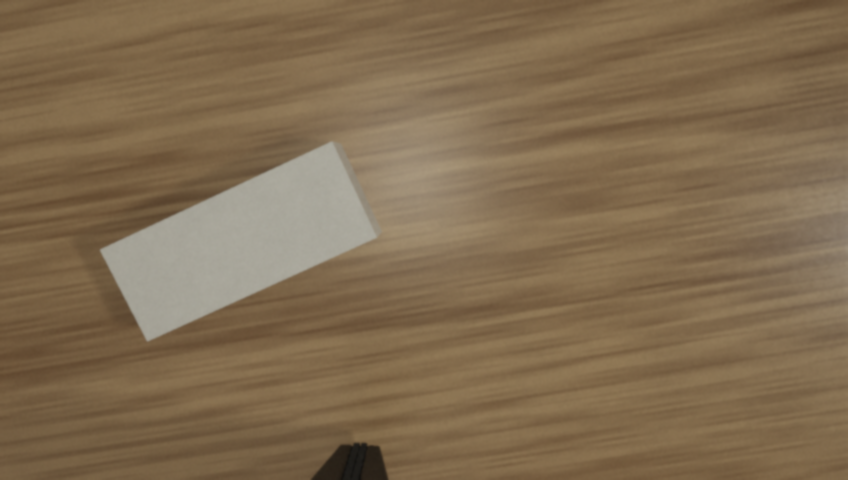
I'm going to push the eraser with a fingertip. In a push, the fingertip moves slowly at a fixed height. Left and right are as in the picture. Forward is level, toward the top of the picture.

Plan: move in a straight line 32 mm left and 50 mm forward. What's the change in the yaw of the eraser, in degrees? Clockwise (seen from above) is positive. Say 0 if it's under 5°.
28

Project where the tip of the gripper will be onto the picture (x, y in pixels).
(221, 264)

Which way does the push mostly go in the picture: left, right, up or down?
up
